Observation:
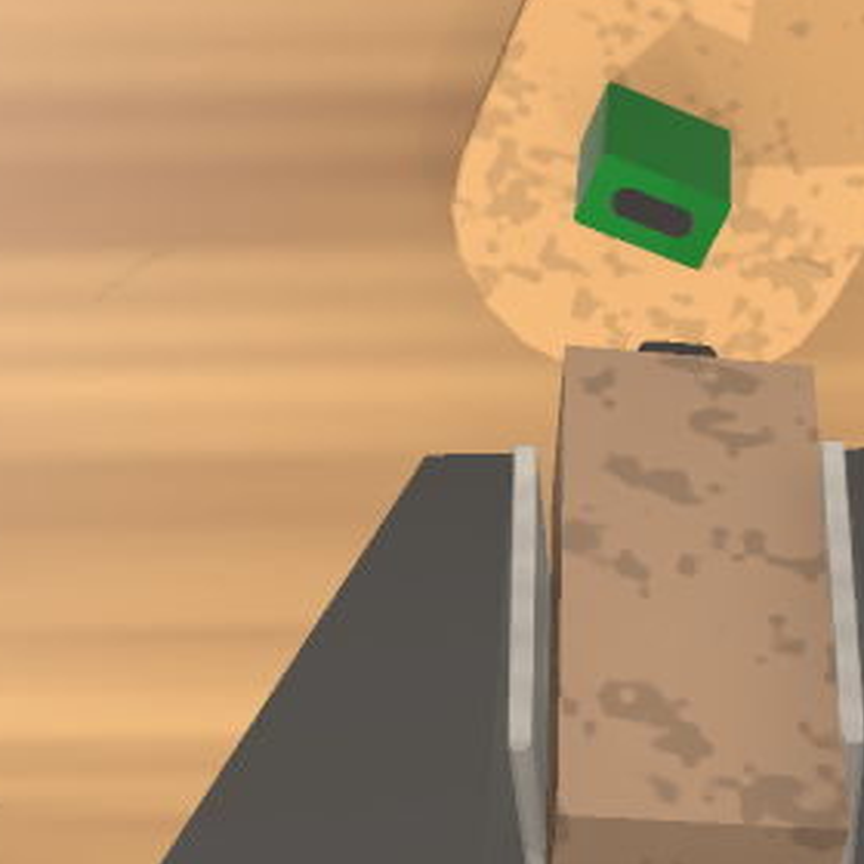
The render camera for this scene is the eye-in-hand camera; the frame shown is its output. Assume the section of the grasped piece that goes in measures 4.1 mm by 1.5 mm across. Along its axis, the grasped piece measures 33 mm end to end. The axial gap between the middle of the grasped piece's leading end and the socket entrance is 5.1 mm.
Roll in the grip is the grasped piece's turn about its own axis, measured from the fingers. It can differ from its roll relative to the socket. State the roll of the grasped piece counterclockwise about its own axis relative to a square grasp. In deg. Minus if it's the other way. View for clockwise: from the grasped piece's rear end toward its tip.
-7
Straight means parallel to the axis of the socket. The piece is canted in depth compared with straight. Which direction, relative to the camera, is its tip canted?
Toward the camera
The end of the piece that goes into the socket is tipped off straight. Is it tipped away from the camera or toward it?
toward
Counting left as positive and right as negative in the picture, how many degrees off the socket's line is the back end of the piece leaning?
-2°
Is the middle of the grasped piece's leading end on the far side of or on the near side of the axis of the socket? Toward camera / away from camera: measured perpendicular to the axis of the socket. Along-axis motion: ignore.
far side
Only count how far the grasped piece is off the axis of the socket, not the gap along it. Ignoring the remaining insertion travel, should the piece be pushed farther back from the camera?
No.
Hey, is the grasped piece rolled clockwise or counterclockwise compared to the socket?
counterclockwise
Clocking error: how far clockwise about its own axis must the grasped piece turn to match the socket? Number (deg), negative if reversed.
17
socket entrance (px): [652, 212]
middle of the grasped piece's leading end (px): [677, 353]
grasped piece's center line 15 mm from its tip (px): [683, 576]
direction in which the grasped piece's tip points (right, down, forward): [-0.06, -0.81, 0.59]
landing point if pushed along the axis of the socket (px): [678, 292]
